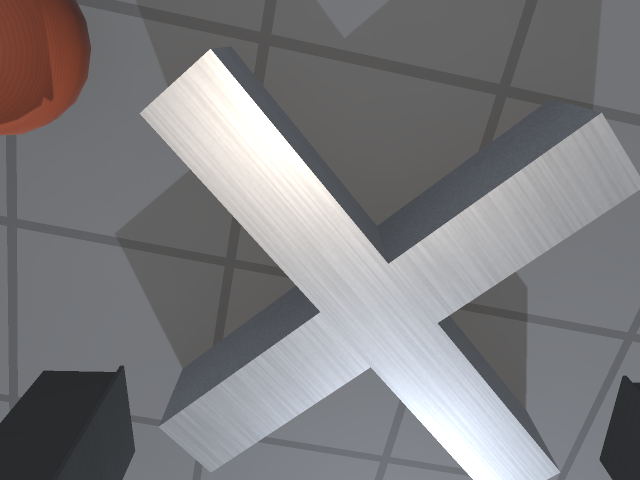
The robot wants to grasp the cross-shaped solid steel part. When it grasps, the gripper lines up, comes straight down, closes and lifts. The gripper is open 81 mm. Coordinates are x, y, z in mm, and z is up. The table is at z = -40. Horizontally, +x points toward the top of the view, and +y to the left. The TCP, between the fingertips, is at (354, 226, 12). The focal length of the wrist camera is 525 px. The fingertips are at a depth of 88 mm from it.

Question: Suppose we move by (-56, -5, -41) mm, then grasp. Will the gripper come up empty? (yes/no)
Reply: yes

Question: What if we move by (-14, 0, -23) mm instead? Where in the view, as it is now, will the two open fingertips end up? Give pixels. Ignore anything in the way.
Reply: (175, 392) and (545, 400)

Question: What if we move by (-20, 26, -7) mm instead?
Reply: (23, 471) and (440, 479)

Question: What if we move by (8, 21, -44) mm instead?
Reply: (100, 262) and (435, 269)
